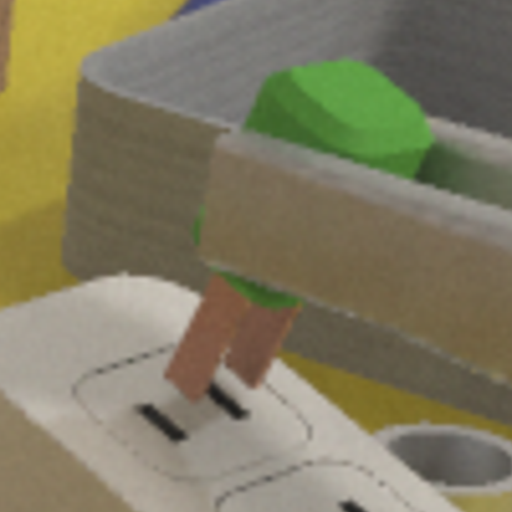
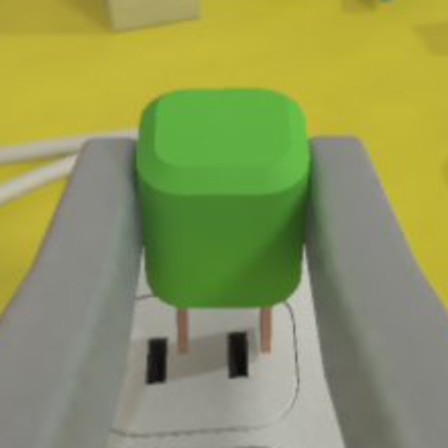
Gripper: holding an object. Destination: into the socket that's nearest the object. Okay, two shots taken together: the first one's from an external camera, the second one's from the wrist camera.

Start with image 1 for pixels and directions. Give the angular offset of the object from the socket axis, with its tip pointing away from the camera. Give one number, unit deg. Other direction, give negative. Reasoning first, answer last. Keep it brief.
If it were straight, the object would be seen about 58° from end-on
It's seen about 63° from end-on
Its back end leans 63 - 58 = 5° away from the camera, so its tip points towards the camera
Answer: -5
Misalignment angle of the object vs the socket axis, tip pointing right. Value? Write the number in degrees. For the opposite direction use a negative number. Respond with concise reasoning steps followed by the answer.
Tip at (210, 383)
30 mm back along its center line: (304, 198)
If it were straight, that would be at (284, 199)
The difference has a component of 18.5 px right
At about 7.62 px/mm, that's 18.5 / 7.62 = 2.4 mm
Its back end leans asin(2.4 / 30) = 5° that way, so its tip points left
Answer: -5
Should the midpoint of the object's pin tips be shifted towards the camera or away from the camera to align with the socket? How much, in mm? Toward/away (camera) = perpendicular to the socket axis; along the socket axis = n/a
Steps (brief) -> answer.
Image 1: tip at (210, 383), socket at (193, 411)
Image 2: tip at (224, 336), socket at (197, 357)
Let g be the gap along the axis, d the offset away from image 1's camera, and s the offset to the right in image 1
s ≈ 0.7 mm
In image 1 it looks 4.3 mm out along the axis: 0.85 g + 0.53 d = 4.3
In image 2 it looks 4.8 mm across the axis (right is positive): 0.94 d + 0.35 s = 4.8
Solving: g = 2.0 mm, d = 4.8 mm
Answer: towards, 4.8 mm
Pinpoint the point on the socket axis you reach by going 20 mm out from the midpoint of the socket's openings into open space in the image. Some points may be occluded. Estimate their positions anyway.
(241, 290)
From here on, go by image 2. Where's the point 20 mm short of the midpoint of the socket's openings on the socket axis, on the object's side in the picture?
(179, 274)
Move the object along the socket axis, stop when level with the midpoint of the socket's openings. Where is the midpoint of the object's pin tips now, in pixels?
(225, 344)
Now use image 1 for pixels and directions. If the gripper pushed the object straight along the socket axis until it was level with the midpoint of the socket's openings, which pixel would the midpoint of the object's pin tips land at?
(205, 396)
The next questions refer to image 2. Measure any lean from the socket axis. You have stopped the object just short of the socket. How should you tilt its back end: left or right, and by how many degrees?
Left, 6°
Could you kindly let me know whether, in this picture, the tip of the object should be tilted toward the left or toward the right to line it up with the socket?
The tip should be tilted toward the right.
